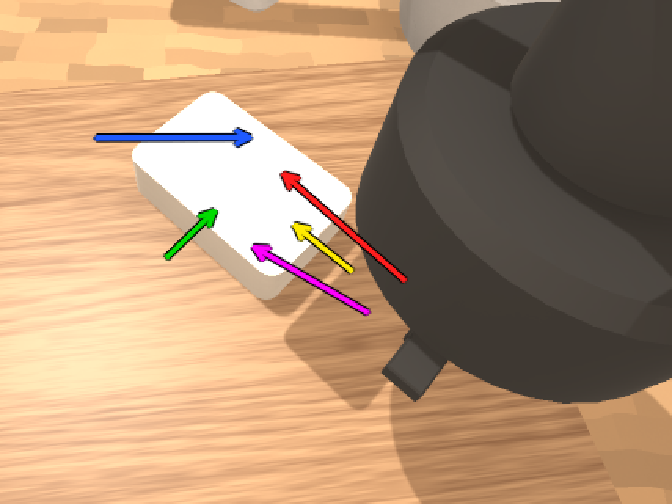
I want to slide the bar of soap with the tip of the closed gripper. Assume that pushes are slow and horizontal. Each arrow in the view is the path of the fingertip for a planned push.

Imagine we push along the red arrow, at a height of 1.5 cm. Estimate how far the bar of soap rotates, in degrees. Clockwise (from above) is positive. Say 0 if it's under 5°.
-16
